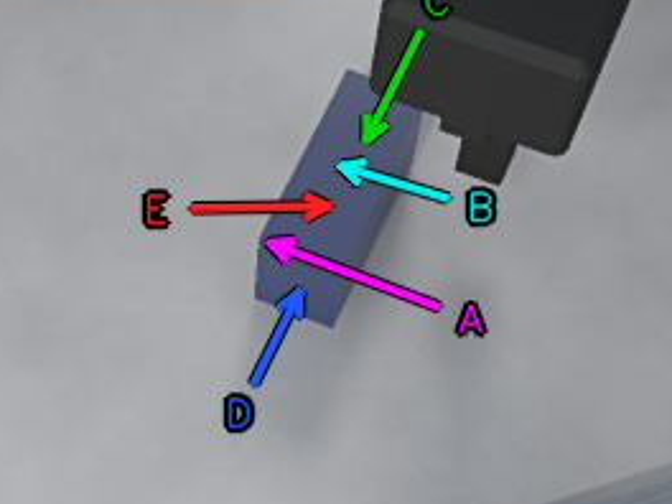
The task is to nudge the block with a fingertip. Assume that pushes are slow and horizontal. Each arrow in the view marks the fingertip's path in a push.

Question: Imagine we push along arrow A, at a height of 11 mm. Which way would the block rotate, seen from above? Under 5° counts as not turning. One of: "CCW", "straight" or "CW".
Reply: CW

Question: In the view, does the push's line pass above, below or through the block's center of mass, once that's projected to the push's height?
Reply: Below it

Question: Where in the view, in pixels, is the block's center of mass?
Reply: (340, 197)

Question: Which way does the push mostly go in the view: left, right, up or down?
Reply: left

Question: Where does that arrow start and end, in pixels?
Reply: From (437, 306) to (269, 242)
